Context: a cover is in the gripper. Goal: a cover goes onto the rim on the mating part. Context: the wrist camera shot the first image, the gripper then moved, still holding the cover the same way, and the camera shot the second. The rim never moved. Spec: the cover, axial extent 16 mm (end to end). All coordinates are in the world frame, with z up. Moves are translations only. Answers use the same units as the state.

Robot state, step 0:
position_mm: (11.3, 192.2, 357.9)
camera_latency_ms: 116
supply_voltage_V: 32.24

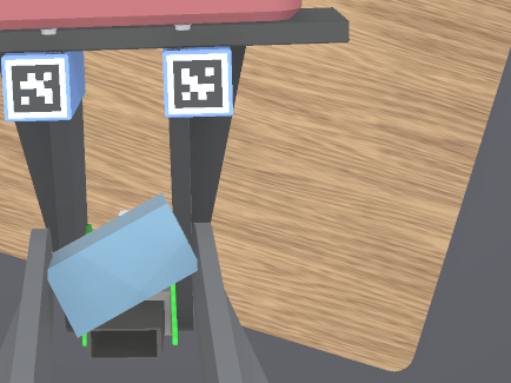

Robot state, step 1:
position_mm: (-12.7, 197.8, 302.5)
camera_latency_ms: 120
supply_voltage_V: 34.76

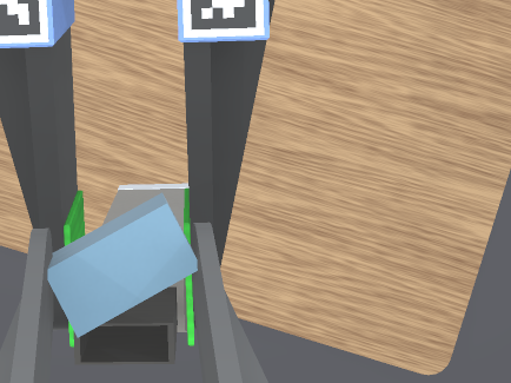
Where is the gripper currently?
(-12.7, 197.8, 302.5)
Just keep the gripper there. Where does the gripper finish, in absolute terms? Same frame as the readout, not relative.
(-12.7, 197.8, 302.5)
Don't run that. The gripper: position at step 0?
(11.3, 192.2, 357.9)
